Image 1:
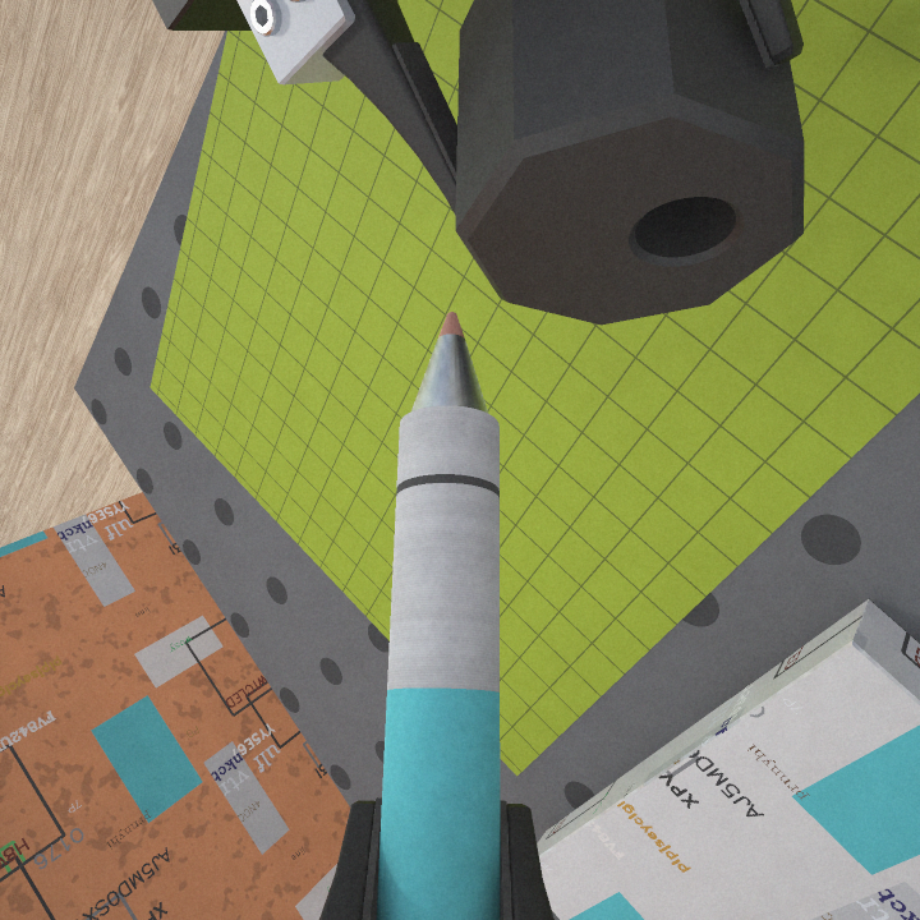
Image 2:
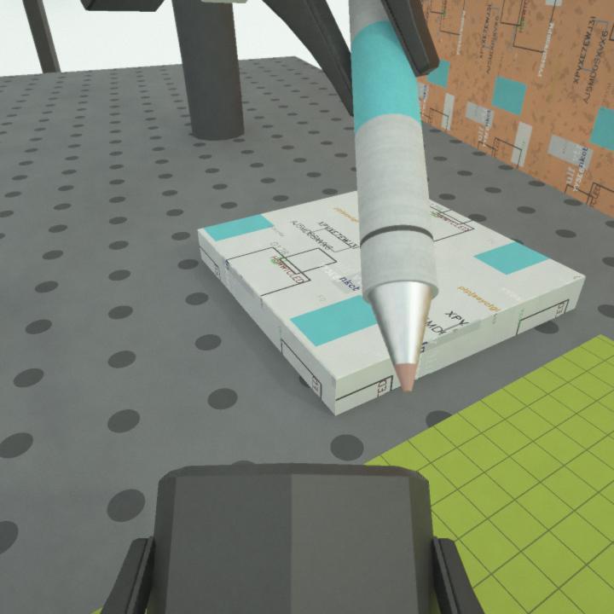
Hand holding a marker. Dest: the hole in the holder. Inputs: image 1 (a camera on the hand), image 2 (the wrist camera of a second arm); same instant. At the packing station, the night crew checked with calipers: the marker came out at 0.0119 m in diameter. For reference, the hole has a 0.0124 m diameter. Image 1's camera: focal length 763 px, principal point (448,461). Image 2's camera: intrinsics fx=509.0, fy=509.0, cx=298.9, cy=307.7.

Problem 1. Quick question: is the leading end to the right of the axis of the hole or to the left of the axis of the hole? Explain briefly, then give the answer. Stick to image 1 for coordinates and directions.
Leading end at (452,314), hole at (685,234)
Gap along the axis ≈ 10.5 mm
Pushed straight in, it lands at (453,245)
Its miss has a component of 232.1 px to the left
Scale that way ≈ 7.81 px/mm
Offset = 232.1 / 7.81 = 29.7 mm
Answer: left

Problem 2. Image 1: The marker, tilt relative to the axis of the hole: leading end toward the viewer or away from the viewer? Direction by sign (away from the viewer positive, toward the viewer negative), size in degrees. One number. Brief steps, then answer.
If it were straight, the marker would be seen about 59° from end-on
It's seen about 59° from end-on
Its rear end leans 59 - 59 = 0°
Answer: 0
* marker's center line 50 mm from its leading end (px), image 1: (442,731)
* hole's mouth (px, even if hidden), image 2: (259,472)
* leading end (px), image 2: (407,391)
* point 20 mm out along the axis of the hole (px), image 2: (262,361)
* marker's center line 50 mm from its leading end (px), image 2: (386,119)
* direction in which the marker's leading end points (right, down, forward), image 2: [0.00, 0.93, -0.36]
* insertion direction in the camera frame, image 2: [0.00, 0.93, -0.36]
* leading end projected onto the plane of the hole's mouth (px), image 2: (413,465)

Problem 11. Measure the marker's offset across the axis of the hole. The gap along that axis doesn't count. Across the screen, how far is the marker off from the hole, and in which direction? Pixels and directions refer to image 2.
23.9 mm to the right
